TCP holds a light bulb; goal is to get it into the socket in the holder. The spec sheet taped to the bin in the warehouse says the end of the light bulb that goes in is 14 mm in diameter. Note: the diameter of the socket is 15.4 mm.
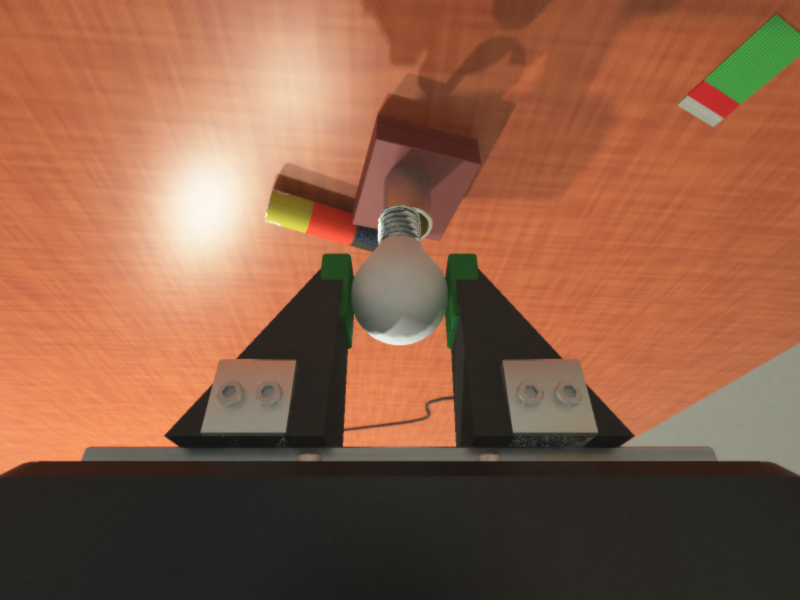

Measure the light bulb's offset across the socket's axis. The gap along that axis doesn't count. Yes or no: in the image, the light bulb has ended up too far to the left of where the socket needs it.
Yes
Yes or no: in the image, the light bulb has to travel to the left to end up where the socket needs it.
No
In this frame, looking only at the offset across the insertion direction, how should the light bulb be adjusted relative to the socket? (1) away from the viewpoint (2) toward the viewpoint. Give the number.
1
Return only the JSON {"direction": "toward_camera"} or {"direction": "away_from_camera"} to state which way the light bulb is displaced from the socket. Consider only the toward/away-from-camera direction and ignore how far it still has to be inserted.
{"direction": "toward_camera"}
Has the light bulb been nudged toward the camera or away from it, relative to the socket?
Toward it
